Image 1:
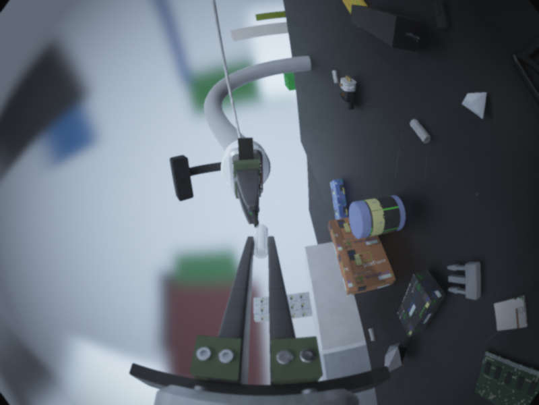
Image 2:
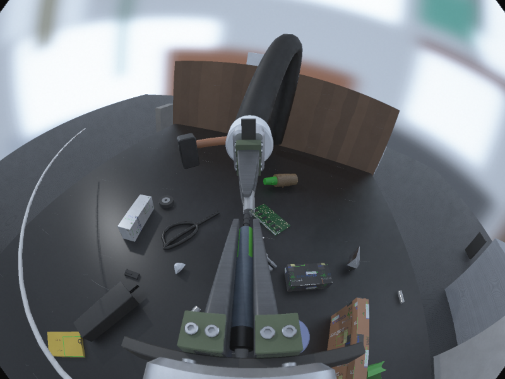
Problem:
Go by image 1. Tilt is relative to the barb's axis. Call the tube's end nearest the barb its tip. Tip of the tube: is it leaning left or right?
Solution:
Right.
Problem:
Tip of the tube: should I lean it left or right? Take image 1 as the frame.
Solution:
Left.
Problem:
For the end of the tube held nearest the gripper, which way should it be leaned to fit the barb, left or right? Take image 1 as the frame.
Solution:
right
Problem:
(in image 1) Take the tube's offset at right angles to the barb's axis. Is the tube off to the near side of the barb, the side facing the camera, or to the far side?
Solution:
far
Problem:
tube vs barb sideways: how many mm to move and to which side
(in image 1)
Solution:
3.2 mm, left
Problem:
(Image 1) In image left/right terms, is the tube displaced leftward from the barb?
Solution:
No
